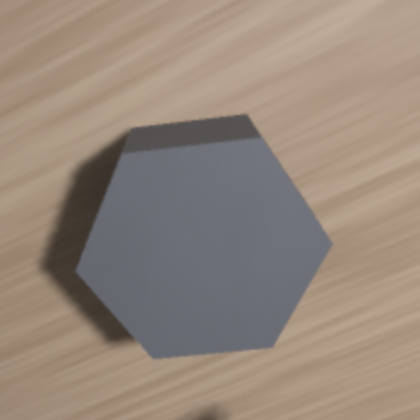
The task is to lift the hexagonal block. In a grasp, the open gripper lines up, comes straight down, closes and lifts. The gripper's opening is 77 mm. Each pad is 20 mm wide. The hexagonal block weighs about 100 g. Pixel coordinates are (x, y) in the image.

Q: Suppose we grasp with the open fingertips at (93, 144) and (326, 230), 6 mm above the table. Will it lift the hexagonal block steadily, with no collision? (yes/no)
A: yes
